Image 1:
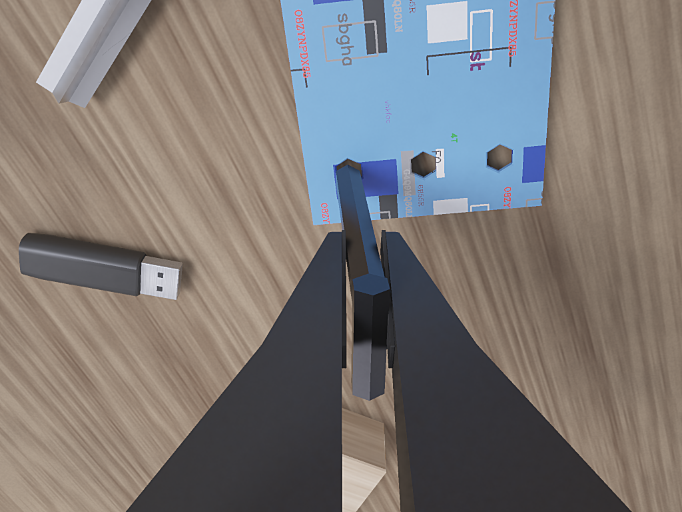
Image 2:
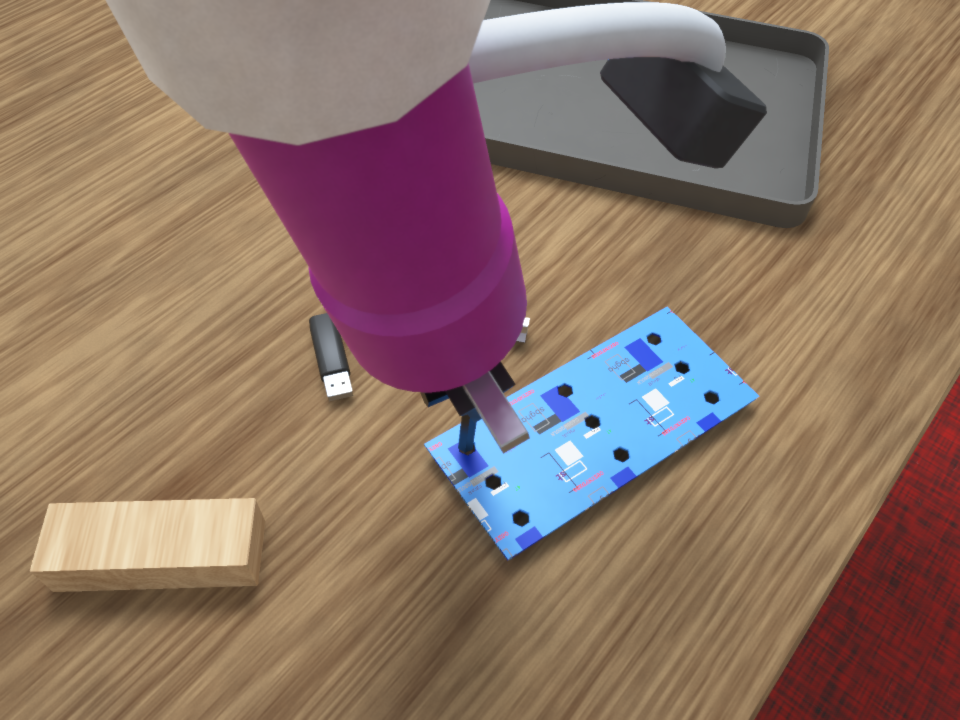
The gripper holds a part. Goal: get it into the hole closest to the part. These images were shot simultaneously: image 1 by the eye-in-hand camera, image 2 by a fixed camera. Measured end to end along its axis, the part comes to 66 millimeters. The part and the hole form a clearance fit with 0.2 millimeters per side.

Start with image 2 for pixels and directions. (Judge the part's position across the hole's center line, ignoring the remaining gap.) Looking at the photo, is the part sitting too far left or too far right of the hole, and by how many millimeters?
Too far left, 0.8 mm
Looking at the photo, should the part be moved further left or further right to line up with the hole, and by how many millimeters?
Further right, 0.8 mm
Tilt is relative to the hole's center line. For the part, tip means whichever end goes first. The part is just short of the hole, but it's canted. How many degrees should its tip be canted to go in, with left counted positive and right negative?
-3°
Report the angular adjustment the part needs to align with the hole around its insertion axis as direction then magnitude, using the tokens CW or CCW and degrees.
CCW 6
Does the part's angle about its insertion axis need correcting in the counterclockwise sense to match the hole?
Yes.
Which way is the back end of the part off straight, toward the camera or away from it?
Toward the camera, by 4°.
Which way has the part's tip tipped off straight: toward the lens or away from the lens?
Away from the lens, by 4°.
